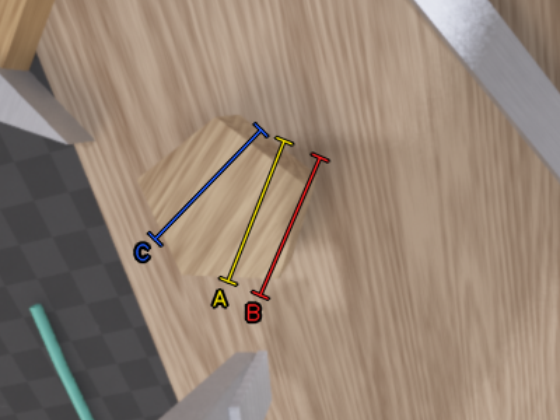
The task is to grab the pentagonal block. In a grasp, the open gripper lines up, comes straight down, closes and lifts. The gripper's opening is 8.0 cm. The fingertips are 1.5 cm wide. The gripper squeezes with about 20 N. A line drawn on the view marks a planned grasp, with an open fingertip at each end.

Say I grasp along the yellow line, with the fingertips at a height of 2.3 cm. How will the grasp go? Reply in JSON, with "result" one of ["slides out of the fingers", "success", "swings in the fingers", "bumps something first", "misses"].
{"result": "success"}
